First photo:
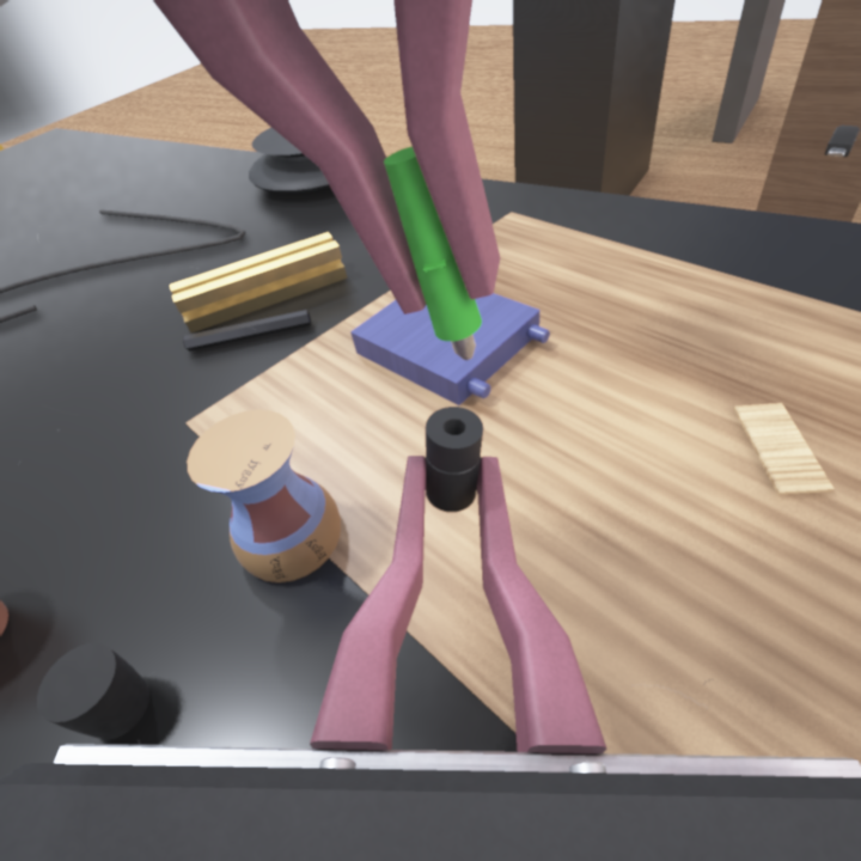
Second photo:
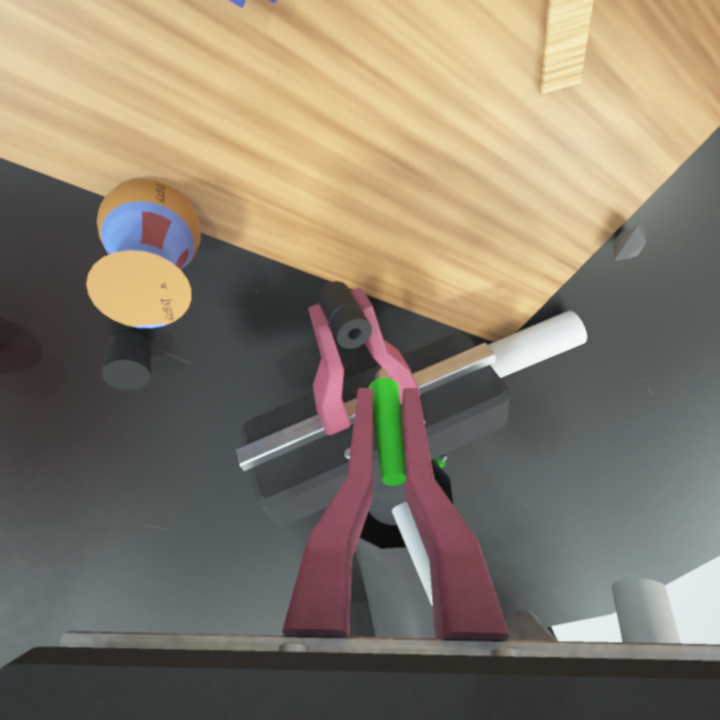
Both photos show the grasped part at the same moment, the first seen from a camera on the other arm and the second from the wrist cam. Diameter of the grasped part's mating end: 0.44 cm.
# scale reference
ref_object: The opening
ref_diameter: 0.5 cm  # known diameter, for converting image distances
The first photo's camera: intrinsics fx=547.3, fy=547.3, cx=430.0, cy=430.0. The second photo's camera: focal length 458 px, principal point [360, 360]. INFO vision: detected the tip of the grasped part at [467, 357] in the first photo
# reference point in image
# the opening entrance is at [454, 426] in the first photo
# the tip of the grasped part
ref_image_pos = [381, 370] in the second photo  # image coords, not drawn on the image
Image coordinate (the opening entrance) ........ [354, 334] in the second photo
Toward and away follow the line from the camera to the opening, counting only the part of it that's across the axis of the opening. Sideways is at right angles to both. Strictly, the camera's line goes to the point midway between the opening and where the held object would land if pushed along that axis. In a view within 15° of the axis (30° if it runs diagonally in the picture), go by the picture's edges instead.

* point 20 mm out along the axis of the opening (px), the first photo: [458, 355]
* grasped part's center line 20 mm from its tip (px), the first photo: [438, 264]
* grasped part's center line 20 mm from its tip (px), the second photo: [387, 421]
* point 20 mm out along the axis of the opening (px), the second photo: [376, 373]
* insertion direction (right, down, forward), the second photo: [-0.35, -0.65, 0.67]
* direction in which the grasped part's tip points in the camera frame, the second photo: [-0.05, -0.71, 0.70]
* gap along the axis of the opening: 19.7 mm
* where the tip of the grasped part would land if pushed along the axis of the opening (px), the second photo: [359, 332]
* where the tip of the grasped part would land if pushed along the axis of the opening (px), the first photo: [462, 427]

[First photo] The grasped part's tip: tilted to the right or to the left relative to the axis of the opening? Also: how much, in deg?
right, 17.4°

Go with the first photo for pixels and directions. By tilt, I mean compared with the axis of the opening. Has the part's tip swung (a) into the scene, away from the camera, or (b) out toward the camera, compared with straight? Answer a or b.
b

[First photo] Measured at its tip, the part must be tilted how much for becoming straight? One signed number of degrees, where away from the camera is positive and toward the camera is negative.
+1.6°

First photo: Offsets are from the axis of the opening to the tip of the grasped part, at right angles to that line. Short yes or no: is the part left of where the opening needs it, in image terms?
No

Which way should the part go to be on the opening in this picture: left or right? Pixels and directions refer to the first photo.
left
